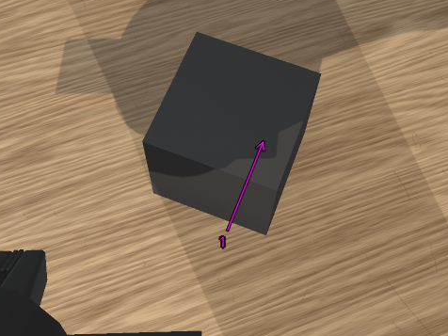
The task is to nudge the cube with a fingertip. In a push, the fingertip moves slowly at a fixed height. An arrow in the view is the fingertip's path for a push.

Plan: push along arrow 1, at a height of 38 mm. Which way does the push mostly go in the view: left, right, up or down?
up

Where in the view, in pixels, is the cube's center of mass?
[232, 136]

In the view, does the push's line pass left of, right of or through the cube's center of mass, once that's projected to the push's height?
Right of it

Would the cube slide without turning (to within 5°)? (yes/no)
no
